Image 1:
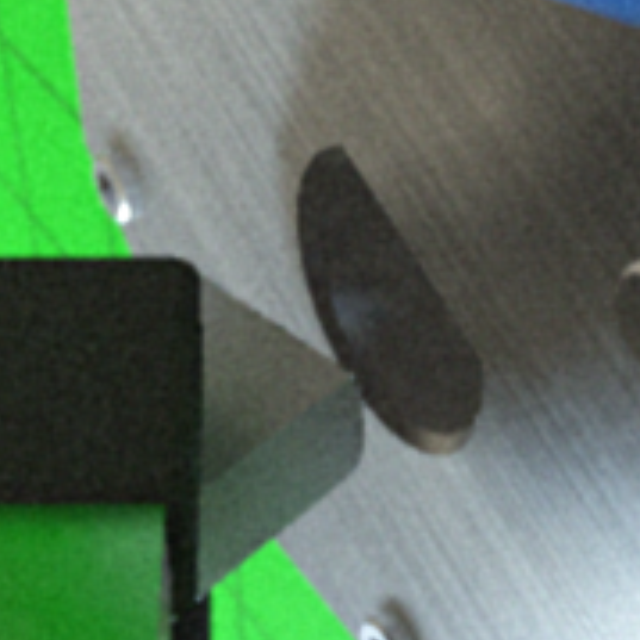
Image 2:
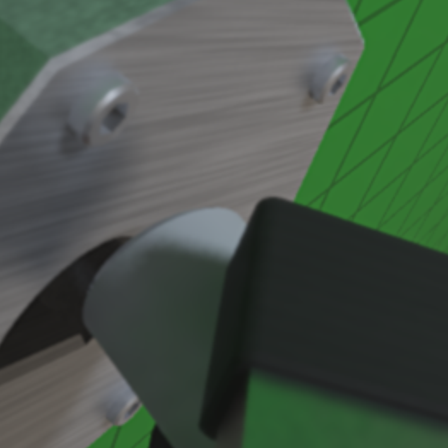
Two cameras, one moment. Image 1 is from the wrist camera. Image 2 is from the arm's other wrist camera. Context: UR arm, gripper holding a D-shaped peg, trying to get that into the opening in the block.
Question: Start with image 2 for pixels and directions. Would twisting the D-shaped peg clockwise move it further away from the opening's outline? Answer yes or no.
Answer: No
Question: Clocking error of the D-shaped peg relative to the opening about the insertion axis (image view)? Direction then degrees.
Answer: CCW 19.4 deg
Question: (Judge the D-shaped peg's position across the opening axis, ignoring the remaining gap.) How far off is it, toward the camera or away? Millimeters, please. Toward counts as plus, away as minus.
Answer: +3 mm
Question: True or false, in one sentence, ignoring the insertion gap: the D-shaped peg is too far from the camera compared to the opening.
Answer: False, it is not too far from the camera.
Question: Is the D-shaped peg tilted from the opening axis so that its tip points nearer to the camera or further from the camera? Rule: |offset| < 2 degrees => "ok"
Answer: further
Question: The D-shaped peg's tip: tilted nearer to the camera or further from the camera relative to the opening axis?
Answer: further
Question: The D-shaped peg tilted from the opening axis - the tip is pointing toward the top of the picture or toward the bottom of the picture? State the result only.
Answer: up
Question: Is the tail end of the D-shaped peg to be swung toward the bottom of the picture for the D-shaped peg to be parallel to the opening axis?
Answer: no
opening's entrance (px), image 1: [383, 304]
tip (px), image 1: [274, 367]
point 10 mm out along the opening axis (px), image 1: [241, 364]
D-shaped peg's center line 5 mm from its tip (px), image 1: [221, 406]
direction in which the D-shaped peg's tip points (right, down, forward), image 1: [0.69, -0.52, 0.50]
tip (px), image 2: [160, 266]
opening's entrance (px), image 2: [66, 319]
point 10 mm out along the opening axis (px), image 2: [147, 386]
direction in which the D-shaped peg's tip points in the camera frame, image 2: [-0.62, -0.74, 0.26]
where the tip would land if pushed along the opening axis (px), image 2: [125, 237]
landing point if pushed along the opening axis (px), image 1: [329, 343]
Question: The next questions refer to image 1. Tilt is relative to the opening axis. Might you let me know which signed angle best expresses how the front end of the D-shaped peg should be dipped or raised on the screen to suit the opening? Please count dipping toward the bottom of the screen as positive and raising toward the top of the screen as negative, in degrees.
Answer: +11.0°
